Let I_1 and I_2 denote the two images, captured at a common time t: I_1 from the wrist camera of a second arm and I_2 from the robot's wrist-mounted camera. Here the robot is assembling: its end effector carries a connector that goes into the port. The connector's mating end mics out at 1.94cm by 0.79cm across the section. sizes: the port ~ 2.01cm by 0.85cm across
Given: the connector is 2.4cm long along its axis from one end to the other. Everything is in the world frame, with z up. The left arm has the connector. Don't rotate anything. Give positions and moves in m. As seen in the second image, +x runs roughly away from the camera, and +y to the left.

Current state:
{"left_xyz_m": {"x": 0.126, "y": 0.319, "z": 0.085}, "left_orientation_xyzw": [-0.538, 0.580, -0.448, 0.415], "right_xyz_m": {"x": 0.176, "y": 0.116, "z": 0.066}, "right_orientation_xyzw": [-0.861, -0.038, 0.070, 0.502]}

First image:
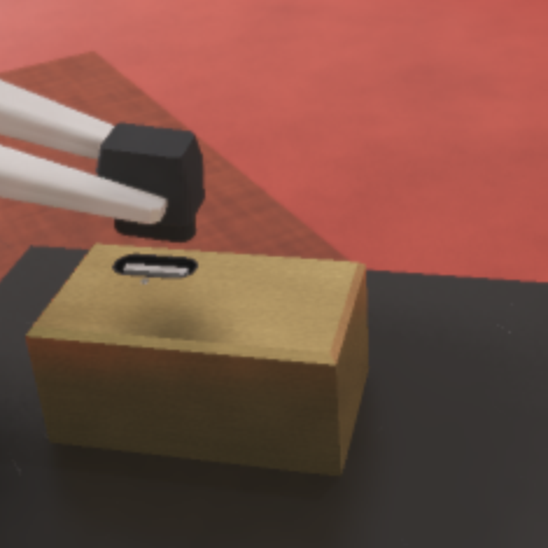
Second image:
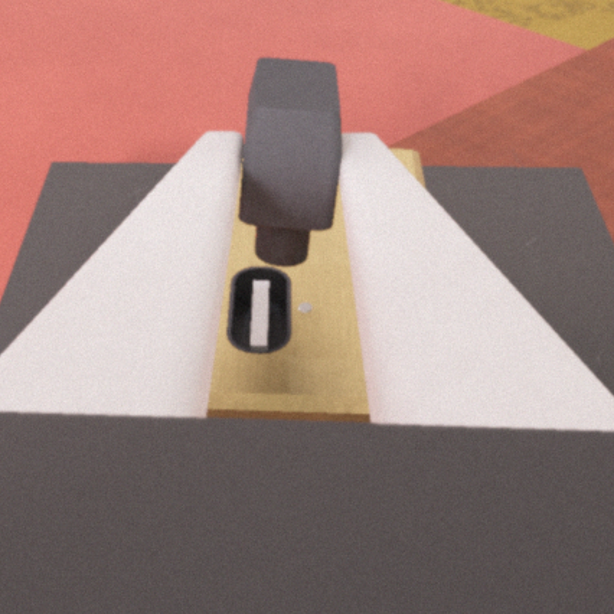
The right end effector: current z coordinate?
0.066 m
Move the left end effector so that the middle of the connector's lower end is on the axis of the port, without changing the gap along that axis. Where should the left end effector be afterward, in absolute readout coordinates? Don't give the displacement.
{"x": 0.123, "y": 0.322, "z": 0.085}
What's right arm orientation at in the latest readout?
[-0.861, -0.038, 0.070, 0.502]
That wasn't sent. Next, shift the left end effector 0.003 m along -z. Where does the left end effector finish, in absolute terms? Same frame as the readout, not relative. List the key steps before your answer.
Now at {"x": 0.126, "y": 0.319, "z": 0.085}
Move by {"x": 0.000, "y": 0.000, "z": -0.003}
x: 0.126 + 0.000 = 0.126
y: 0.319 + 0.000 = 0.319
z: 0.085 - 0.003 = 0.082
So: {"x": 0.126, "y": 0.319, "z": 0.082}
